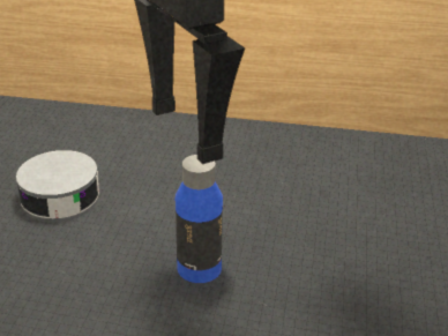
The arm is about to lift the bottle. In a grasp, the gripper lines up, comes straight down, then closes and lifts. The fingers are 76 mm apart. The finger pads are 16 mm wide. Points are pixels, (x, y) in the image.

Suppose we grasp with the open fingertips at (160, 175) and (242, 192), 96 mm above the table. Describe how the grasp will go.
It's held firmly, and lifts cleanly.
